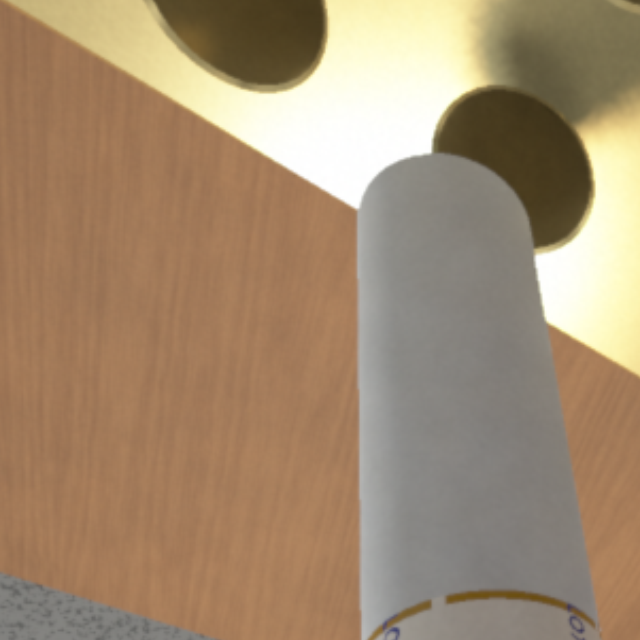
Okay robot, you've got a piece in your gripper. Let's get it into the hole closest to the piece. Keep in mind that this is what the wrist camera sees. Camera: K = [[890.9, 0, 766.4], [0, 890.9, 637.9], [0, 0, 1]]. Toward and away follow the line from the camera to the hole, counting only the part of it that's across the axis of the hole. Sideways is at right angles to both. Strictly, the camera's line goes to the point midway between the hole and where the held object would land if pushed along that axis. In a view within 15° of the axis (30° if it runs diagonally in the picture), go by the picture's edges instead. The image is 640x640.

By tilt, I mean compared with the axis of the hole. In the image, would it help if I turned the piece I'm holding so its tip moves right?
Yes
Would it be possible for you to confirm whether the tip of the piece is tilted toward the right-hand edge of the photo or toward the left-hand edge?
It is tilted toward the left-hand edge.
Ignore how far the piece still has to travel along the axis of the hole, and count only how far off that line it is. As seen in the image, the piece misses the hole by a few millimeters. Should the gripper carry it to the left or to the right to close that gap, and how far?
To the right, 3.7 mm
